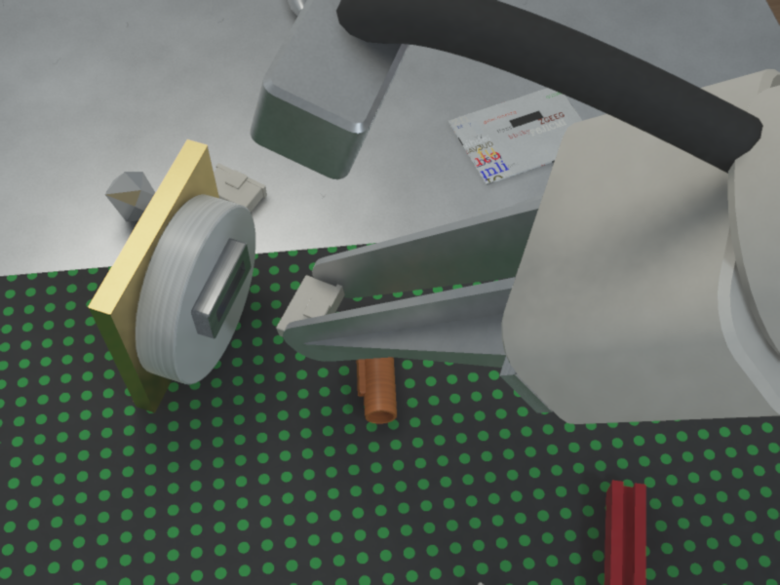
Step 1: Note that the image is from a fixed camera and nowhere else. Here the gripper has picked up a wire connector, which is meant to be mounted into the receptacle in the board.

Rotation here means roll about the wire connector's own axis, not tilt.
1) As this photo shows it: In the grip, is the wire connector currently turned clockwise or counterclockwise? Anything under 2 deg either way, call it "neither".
counterclockwise
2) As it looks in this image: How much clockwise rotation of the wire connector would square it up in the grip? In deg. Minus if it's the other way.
5
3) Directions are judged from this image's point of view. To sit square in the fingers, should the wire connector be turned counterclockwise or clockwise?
clockwise
